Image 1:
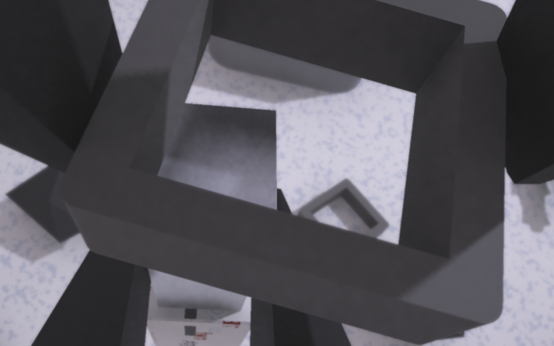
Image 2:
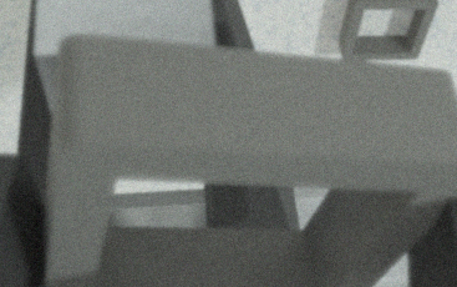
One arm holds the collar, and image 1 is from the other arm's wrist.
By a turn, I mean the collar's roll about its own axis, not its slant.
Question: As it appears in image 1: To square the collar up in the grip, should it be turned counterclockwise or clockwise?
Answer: Counterclockwise
